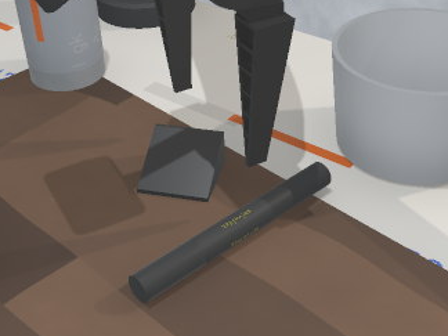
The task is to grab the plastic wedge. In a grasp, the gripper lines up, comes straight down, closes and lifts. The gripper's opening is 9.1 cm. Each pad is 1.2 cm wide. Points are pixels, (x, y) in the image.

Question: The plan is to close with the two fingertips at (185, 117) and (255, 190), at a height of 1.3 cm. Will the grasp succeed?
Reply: No.
